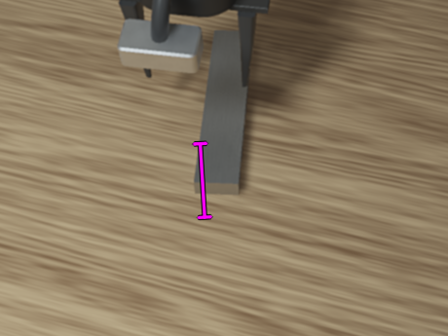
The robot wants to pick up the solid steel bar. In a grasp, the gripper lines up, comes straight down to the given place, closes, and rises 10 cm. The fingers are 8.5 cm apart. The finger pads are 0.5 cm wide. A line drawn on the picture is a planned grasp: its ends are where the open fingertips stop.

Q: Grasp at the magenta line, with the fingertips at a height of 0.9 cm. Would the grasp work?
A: No.
